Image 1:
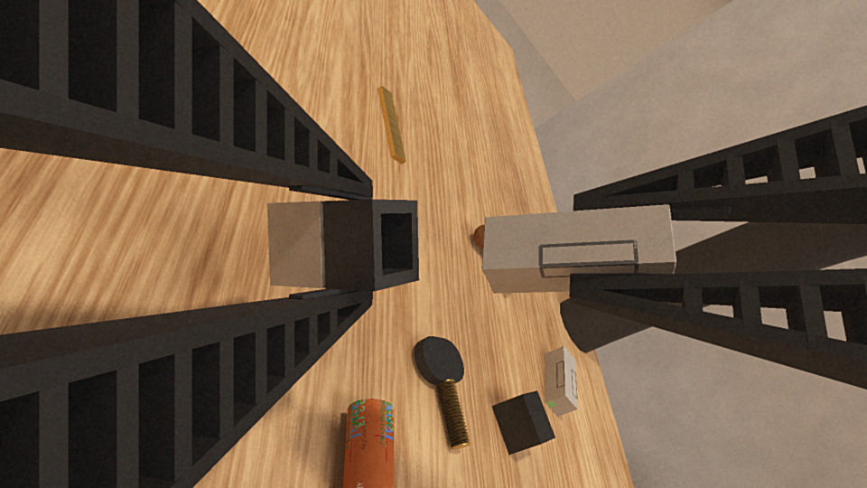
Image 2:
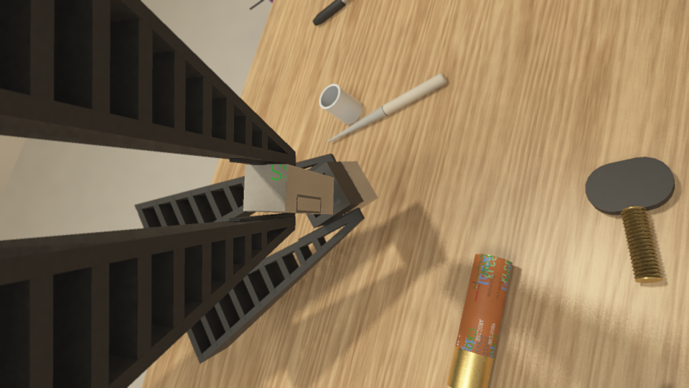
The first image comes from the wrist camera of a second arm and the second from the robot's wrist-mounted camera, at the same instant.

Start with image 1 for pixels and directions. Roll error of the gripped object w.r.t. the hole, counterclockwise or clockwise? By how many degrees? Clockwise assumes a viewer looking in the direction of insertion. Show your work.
Across its tip, its midline runs from (487, 282) to (490, 231)
Matched to the hole, that would run from (490, 284) to (487, 227)
So it's rolled about 31° clockwise
Final answer: 31° clockwise

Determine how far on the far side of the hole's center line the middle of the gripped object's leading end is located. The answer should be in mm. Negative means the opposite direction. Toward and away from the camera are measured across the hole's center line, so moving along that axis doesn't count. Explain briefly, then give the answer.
Image 1: tip at (488, 256), hole at (397, 242)
Image 2: tip at (316, 195), hole at (319, 195)
Let g be the gap along the axis, d the offset away from image 1's camera, and s the offset downward in image 1
s ≈ 3.3 mm
In image 1 it looks 25.0 mm out along the axis: 0.86 g + 0.52 d - 0.01 s = 25.0
In image 2 it looks 1.5 mm out along the axis: 0.49 g - 0.83 d - 0.27 s = 1.5
Solving: g = 22.7 mm, d = 10.5 mm
Final answer: 10.5

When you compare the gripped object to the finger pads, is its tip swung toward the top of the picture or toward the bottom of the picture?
Down

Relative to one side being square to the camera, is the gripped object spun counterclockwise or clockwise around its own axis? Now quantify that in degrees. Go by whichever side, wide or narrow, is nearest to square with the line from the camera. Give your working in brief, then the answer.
Across its tip, its midline runs from (487, 282) to (490, 231)
Square to the camera, that would run from (490, 284) to (487, 227)
So it's rolled about 27° clockwise
Final answer: 27° clockwise

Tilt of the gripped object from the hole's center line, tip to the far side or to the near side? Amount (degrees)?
10° to the near side

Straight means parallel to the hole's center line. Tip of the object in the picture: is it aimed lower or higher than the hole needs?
lower

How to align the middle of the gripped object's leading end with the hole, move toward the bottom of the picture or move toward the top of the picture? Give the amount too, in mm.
3.3 mm up

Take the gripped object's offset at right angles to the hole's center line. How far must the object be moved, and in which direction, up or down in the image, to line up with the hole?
3.3 mm up

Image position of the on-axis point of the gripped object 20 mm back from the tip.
(563, 252)

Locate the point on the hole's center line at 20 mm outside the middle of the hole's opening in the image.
(463, 243)

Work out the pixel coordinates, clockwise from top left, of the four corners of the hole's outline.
(380, 213), (411, 212), (412, 269), (382, 275)

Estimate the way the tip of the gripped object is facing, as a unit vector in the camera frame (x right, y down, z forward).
[-0.95, 0.05, 0.29]

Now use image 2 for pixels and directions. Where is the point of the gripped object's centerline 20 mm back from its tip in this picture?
(297, 192)

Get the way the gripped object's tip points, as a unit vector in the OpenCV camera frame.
[0.31, 0.06, 0.95]

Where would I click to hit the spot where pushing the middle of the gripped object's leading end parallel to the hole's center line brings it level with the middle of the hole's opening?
(340, 191)

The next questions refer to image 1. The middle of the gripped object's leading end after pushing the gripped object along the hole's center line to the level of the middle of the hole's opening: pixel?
(416, 254)

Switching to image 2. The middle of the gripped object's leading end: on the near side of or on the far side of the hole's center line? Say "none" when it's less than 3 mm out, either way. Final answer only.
Near side

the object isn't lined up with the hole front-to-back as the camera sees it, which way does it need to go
back, away from the camera
